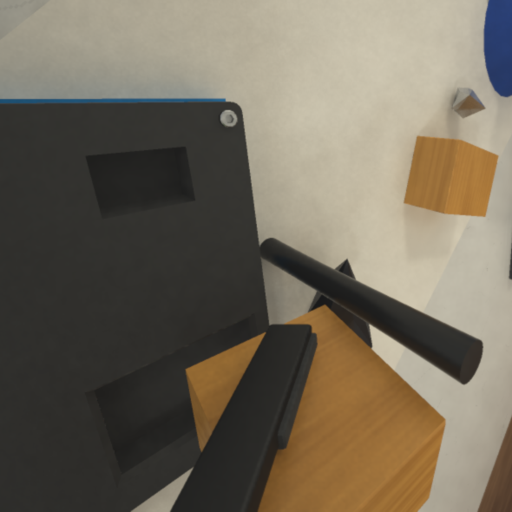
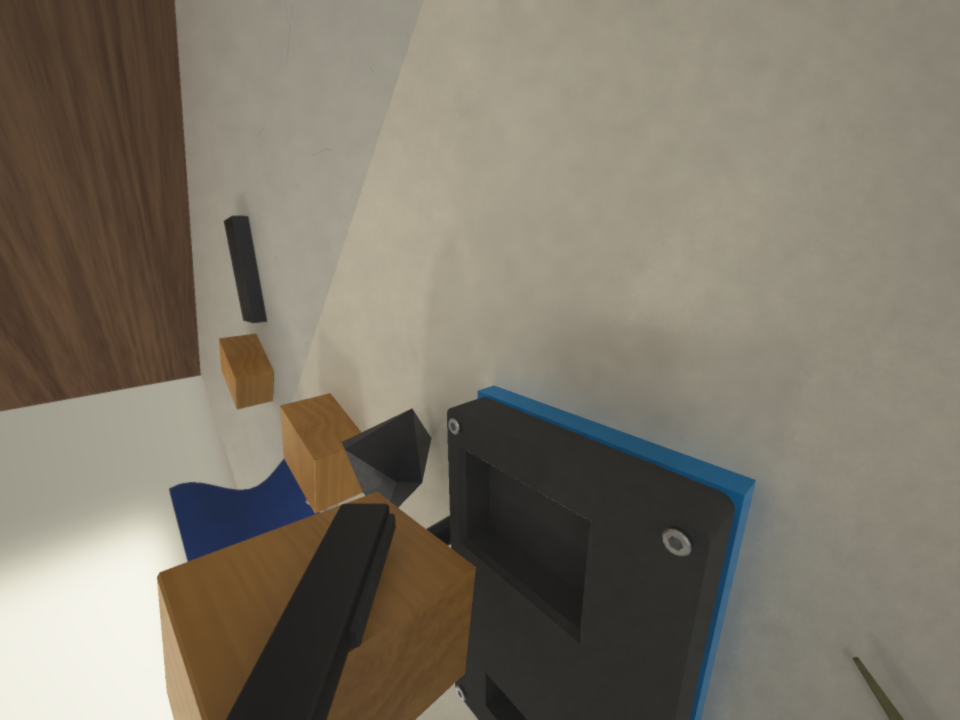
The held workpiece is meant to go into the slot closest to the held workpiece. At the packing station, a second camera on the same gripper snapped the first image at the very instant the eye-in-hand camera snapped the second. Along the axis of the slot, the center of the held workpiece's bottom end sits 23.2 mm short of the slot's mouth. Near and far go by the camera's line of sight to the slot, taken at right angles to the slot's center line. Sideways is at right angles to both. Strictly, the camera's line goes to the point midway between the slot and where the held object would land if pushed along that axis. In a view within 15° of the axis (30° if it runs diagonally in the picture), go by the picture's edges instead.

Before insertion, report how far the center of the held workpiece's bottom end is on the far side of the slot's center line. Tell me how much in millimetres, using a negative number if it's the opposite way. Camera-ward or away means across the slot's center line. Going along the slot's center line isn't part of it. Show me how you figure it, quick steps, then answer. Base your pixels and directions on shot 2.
Shot 2: leading end at (418,572), slot at (512,534)
Shot 1: leading end at (266,369), slot at (192,391)
Let g be the gap along the axis, d the offset away from shot 2's camera, and s the offset downward in shot 2
s ≈ -5.9 mm
In shot 2 it looks 30.9 mm out along the axis: 0.82 g + 0.57 d + 0.02 s = 30.9
In shot 1 it looks 9.3 mm out along the axis: 0.66 g - 0.45 d - 0.6 s = 9.3
Solving: g = 23.1 mm, d = 21.1 mm
Answer: 21.1
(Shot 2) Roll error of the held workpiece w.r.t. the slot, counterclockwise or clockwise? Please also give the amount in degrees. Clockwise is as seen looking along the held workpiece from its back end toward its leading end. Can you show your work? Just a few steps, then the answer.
Across its leading end, its midline runs from (377,536) to (470,619)
Matched to the slot, that would run from (377,536) to (470,619)
So it's rolled about 0°
Answer: 0°
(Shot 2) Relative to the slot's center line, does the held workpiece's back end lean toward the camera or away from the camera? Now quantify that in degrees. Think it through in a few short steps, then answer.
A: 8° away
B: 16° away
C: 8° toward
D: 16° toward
If it were straight, the held workpiece would be seen about 68° from end-on
It's seen about 60° from end-on
Its back end leans 68 - 60 = 8° toward the camera, so its leading end points away from the camera
Answer: C
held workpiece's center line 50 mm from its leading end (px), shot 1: (353,497)
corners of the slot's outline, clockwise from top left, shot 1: (95,394), (250,319), (260,390), (123,479)
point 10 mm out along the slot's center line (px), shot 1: (203,407)
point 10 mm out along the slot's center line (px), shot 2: (489,550)
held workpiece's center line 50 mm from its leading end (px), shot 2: (233,682)
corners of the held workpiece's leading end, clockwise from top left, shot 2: (379,493), (475,566), (465,668), (375,577)
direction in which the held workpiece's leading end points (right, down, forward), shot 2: [0.68, -0.09, 0.73]
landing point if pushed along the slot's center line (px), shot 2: (474,536)
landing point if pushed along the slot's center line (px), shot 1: (236,339)
